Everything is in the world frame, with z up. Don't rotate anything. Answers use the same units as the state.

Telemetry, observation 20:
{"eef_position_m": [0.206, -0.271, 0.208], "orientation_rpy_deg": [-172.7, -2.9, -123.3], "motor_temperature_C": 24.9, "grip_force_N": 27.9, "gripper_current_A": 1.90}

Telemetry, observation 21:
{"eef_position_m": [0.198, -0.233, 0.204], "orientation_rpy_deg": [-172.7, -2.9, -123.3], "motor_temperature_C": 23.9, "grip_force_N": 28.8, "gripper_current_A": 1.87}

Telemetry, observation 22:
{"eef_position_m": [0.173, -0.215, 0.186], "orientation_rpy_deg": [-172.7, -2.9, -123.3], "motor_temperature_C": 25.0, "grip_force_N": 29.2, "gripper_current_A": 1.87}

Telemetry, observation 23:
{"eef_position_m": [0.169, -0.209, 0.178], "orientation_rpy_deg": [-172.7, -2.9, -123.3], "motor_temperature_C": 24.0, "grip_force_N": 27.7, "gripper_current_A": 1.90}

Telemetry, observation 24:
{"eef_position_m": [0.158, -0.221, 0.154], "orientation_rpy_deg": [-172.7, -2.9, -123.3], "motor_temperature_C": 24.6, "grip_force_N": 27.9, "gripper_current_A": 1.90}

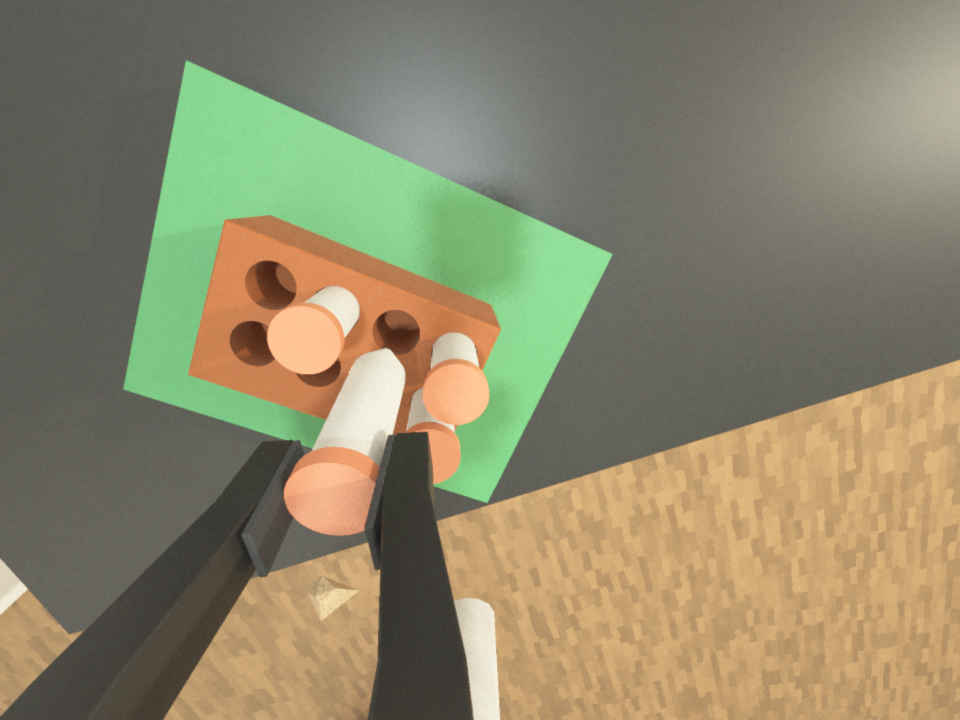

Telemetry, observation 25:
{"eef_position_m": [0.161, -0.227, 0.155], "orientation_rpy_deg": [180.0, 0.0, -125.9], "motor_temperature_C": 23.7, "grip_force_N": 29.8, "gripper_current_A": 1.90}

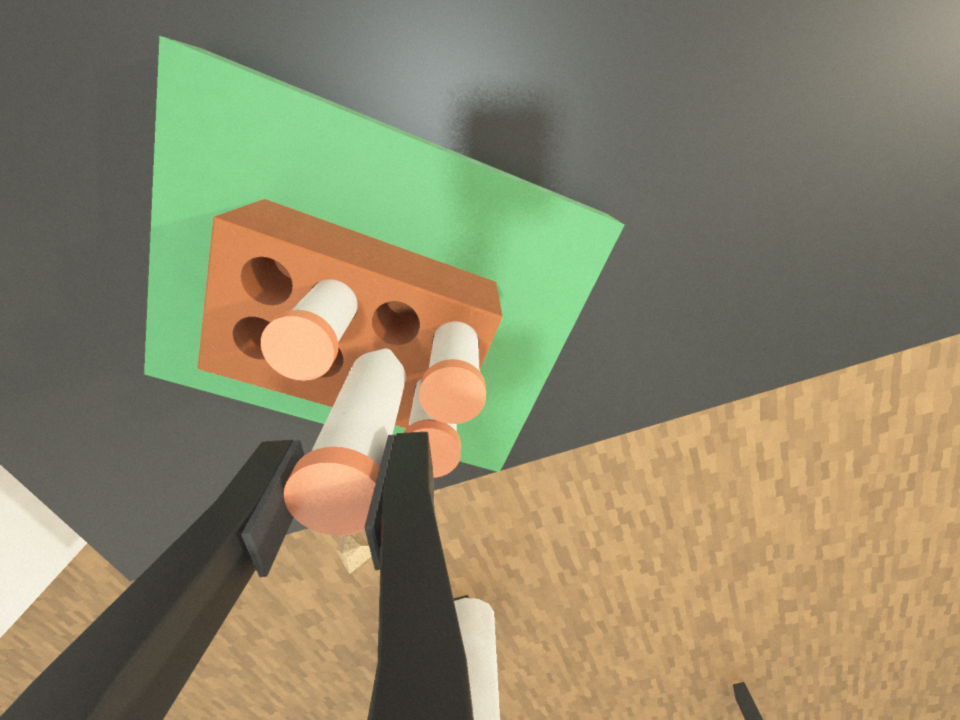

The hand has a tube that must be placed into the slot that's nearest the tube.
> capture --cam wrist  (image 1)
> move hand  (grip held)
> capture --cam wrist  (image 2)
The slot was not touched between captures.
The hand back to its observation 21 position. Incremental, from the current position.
[0.037, -0.006, 0.049]
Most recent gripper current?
1.90 A
